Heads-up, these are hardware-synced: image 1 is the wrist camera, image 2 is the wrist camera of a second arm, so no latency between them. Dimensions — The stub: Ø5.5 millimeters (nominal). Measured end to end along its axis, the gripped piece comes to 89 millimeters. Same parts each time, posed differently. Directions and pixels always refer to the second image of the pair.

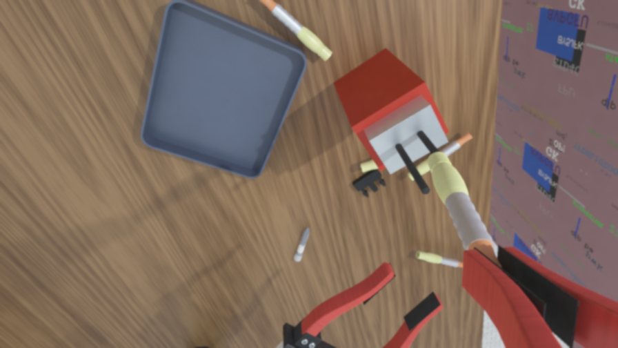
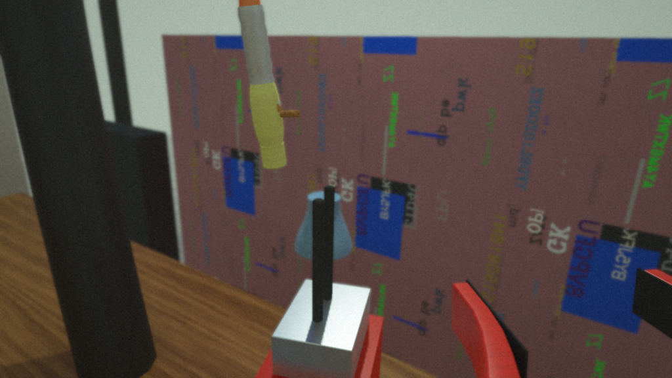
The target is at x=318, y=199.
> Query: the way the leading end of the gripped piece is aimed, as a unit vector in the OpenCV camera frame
[0.09, 0.91, 0.40]

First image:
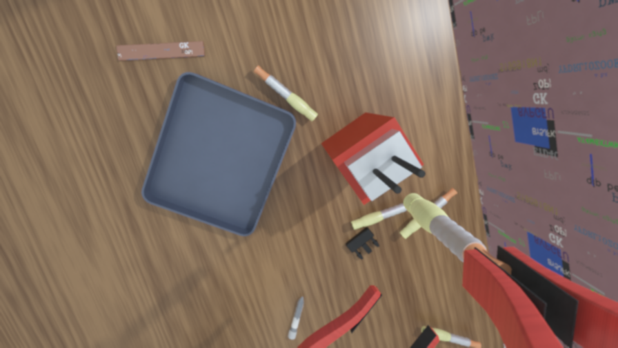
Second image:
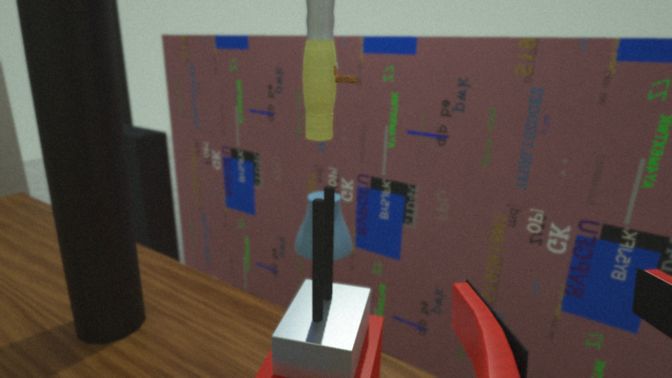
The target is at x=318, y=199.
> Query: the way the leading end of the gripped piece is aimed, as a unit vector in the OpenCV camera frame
[-0.02, 0.95, 0.31]
